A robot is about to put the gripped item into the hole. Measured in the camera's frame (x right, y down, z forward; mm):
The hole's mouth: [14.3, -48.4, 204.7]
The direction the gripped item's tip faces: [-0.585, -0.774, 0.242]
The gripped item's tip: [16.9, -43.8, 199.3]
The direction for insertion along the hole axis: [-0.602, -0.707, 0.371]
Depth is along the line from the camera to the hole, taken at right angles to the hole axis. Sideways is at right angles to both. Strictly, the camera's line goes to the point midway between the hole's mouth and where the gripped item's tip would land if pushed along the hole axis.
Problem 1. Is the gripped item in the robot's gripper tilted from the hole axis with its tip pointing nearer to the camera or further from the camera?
Nearer

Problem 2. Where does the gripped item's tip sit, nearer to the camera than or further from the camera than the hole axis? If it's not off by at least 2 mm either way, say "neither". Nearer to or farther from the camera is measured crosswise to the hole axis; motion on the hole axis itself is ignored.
Nearer

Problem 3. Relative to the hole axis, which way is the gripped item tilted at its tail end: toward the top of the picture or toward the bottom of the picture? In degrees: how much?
Down, 5 degrees
